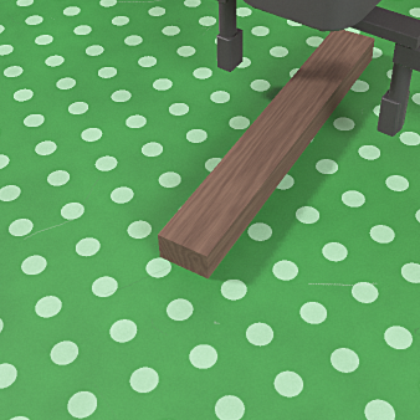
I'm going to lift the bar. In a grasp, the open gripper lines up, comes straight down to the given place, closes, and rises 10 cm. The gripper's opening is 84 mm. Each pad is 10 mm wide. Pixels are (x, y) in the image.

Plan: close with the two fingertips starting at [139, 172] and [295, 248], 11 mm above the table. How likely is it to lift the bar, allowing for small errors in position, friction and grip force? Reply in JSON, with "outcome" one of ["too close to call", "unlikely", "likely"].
{"outcome": "likely"}
